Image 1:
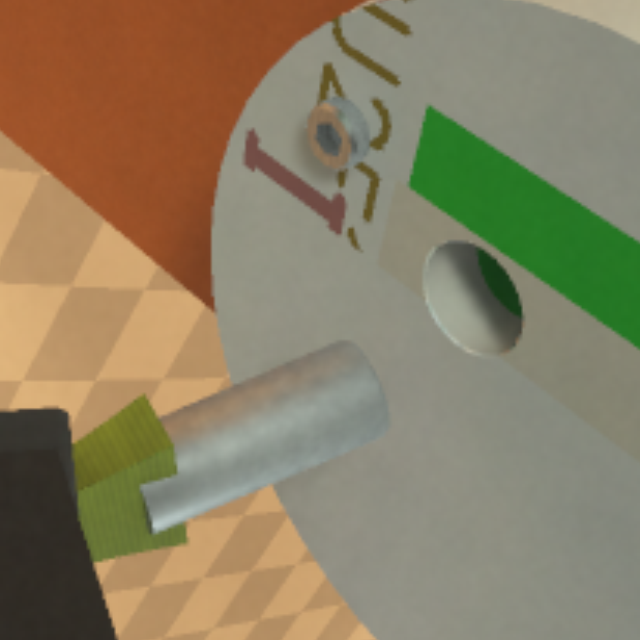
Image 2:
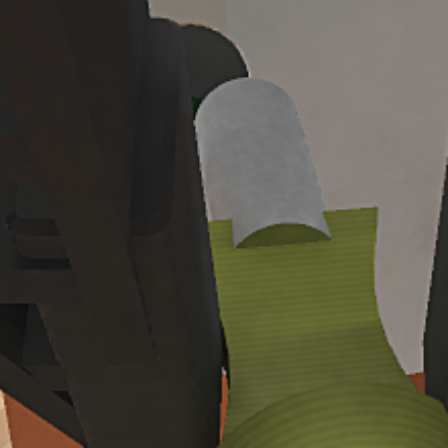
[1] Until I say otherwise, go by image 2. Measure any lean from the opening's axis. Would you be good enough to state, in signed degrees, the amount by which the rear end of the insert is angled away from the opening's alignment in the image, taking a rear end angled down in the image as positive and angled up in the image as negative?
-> +15°
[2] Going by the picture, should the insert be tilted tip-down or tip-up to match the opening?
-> tip-down
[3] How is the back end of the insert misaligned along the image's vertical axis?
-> Tilted down
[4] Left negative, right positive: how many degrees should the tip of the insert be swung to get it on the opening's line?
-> 10°
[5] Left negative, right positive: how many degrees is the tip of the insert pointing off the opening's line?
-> -10°
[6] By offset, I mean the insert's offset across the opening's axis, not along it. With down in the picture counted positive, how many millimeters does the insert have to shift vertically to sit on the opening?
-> -1.0 mm
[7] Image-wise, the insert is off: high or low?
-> Low
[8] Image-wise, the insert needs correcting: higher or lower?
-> Higher
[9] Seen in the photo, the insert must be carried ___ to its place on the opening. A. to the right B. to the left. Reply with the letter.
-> B
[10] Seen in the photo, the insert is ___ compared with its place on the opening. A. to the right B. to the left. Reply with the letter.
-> A
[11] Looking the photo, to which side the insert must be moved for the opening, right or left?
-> Left
